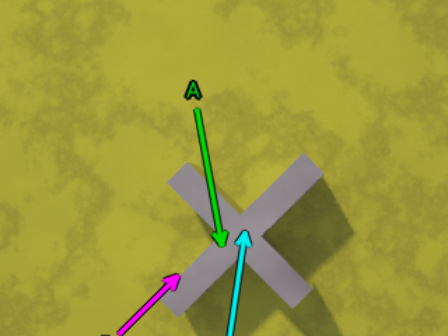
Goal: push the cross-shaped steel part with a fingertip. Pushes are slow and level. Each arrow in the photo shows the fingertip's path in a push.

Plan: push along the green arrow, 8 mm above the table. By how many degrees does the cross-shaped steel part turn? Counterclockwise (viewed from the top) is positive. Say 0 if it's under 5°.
40
